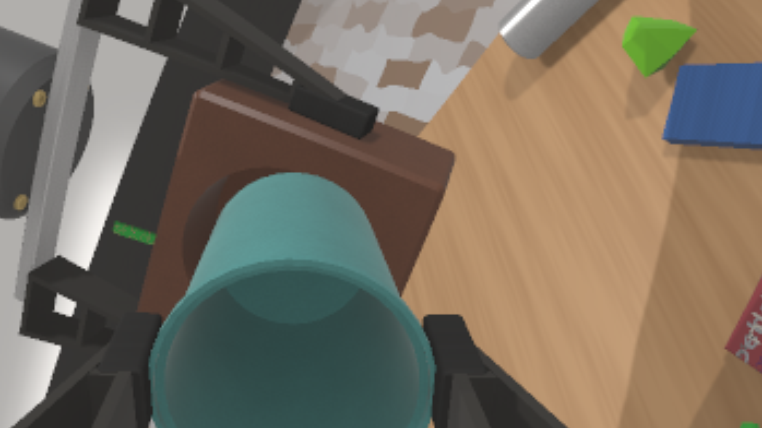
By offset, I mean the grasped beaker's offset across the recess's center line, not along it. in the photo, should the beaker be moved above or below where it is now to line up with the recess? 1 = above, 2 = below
2

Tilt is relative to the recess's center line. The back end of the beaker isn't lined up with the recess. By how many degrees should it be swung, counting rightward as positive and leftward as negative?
-15°

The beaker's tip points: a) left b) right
a

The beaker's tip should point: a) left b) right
b

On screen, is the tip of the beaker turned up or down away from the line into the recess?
down

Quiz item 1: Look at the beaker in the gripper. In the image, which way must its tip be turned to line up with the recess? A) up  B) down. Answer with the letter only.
A

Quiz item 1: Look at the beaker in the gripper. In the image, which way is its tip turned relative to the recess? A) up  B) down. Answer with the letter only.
B

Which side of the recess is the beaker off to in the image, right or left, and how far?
Right, 9.9 mm

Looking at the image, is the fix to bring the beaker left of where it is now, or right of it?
The fix is to bring it left.

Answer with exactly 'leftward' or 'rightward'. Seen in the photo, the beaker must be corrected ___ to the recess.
leftward
